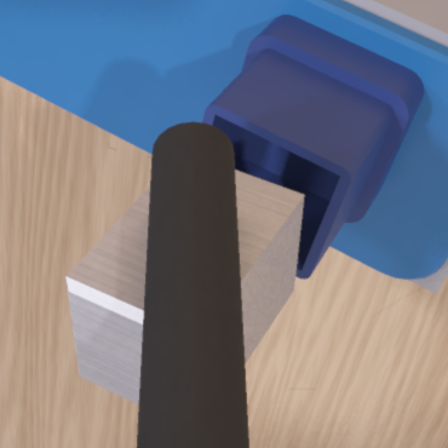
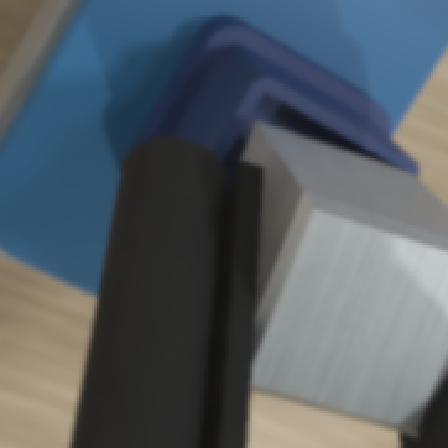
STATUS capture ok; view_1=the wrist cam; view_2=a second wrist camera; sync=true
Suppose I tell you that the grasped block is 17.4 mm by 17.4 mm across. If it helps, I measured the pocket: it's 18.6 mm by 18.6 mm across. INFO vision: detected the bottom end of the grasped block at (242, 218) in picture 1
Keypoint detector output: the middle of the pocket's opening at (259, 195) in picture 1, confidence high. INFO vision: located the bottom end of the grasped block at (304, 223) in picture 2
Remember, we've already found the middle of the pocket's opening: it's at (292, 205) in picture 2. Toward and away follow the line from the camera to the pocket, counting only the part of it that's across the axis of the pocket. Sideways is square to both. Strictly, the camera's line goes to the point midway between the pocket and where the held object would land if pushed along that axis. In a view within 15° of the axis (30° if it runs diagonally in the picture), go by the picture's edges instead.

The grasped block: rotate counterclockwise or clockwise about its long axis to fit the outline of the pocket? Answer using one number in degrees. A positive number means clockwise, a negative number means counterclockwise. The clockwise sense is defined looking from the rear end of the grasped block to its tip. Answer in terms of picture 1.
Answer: 11
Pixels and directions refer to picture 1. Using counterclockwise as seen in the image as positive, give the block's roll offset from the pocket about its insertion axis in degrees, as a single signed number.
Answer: 11
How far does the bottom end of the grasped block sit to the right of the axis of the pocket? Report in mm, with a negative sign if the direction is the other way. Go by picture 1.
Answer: 0.1
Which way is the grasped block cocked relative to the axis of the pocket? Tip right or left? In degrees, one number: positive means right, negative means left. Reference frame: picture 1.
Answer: 0
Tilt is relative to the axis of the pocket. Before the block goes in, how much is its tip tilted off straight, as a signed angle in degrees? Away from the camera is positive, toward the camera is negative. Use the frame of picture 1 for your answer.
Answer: -4°
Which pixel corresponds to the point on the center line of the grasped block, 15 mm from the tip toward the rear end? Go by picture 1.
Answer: (186, 289)
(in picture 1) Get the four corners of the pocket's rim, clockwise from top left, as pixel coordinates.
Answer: (215, 114), (340, 176), (301, 271), (188, 212)
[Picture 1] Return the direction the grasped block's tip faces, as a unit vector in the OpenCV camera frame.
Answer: [0.50, -0.58, 0.64]
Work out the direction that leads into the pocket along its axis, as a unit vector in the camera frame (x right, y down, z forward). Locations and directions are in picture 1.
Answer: [0.47, -0.55, 0.69]
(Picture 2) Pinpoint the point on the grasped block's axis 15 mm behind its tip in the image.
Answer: (334, 271)
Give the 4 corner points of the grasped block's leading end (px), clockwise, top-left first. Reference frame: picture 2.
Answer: (260, 131), (398, 177), (345, 311), (208, 270)
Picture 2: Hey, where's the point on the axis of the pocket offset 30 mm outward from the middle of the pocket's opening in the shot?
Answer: (370, 320)
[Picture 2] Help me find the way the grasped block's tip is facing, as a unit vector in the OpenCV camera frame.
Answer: [-0.20, -0.25, 0.95]
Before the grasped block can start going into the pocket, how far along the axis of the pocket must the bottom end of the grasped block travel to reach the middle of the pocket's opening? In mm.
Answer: 5.6 mm
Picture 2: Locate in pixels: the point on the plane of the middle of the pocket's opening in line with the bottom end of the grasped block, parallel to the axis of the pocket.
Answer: (292, 206)
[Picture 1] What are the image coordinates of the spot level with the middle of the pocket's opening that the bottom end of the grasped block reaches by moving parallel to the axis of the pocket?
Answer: (260, 195)
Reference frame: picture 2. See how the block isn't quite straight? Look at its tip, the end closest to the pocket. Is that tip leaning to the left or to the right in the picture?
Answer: Right
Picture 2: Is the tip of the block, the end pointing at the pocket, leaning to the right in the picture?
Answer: Yes
